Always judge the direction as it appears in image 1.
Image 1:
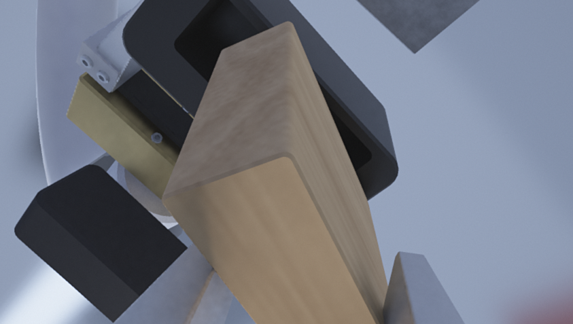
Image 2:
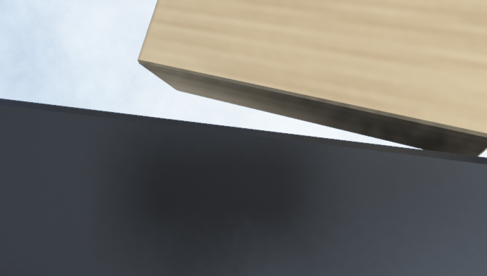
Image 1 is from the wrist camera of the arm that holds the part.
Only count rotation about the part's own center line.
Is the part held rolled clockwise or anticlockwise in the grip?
Anticlockwise
